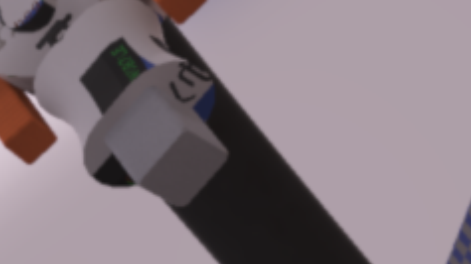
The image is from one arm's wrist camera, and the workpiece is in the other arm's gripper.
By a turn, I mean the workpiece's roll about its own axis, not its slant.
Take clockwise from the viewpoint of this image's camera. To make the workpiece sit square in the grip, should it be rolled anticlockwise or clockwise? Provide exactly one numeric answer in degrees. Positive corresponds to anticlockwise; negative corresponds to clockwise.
-9
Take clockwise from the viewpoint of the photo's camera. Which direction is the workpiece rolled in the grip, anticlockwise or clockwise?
Anticlockwise
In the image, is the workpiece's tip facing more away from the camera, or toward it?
Toward
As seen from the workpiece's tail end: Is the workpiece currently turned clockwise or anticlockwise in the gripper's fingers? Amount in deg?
Clockwise, 9 degrees
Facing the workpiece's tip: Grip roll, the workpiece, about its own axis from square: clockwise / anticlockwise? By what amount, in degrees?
Anticlockwise, 9 degrees
